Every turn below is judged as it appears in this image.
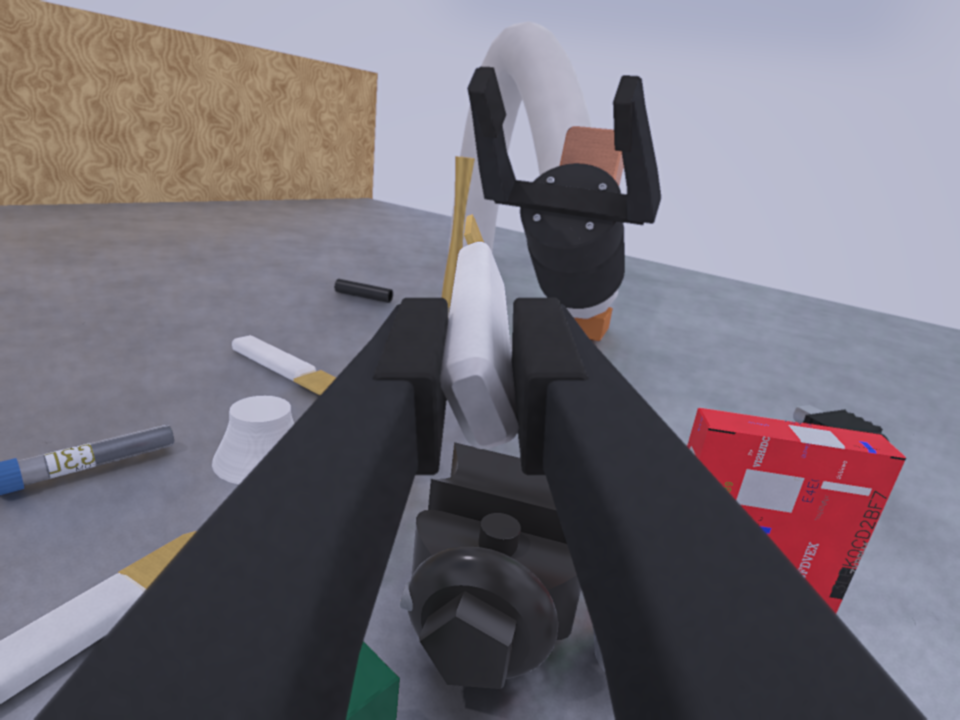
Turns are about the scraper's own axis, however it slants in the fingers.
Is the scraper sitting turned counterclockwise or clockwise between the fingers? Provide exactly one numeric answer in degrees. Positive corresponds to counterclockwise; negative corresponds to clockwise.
21.1

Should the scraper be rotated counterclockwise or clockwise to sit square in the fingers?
Clockwise
